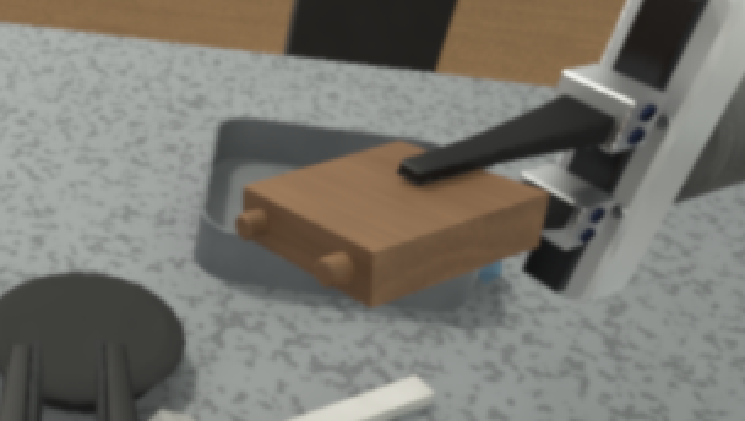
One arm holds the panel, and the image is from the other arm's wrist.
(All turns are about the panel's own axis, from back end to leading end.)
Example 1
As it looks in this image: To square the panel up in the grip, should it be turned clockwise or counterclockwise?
Clockwise
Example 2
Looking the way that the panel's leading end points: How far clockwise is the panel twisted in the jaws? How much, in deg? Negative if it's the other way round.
10.6
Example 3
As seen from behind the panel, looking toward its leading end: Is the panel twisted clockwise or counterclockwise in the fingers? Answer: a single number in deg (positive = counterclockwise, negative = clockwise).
-10.6
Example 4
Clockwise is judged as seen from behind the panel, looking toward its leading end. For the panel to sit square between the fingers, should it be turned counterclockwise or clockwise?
Counterclockwise
